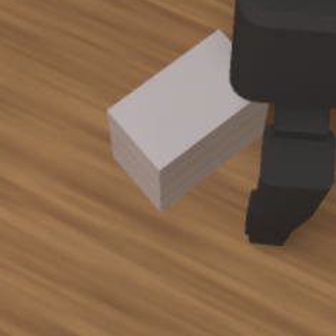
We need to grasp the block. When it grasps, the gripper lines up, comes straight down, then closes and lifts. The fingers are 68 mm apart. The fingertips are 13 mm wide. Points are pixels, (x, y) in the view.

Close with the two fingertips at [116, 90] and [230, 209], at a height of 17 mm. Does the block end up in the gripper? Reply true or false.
true
